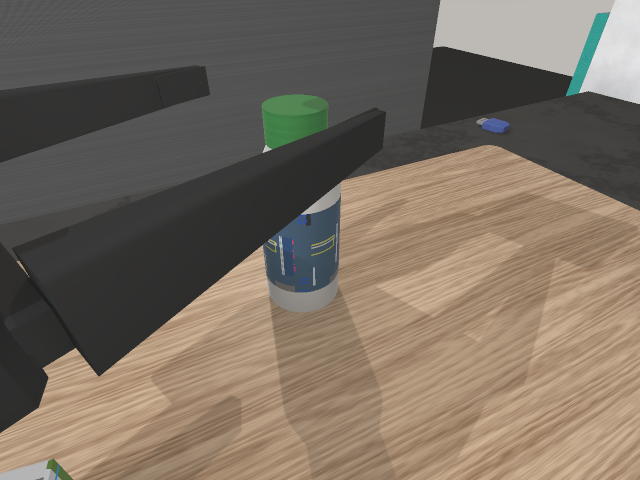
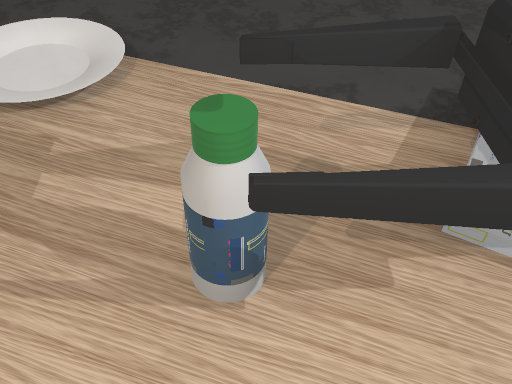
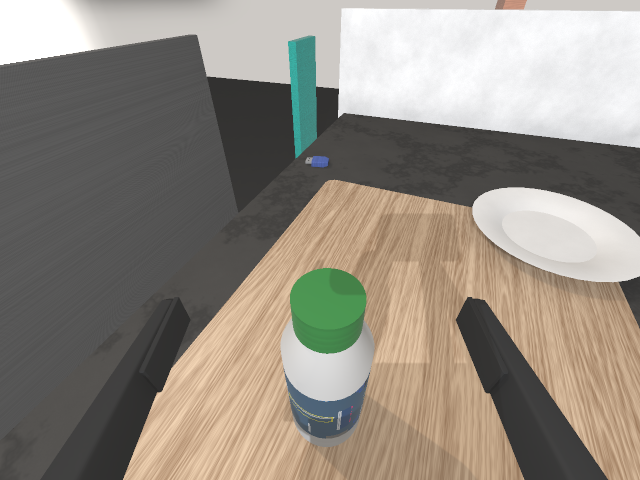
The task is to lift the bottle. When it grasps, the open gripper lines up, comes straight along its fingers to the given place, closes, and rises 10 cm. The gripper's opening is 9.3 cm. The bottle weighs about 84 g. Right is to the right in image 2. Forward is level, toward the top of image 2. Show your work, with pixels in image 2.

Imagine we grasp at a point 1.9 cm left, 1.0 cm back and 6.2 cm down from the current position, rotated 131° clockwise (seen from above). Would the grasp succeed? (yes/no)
Open fingertips: (135, 187) and (283, 278)
Their height above the table: 4.7 cm
Way in: clear.
The fingers overlap it by 0.5 cm from their tips.
They meet a corner or a slope.
That's too steep for friction to hold.
Answer: no
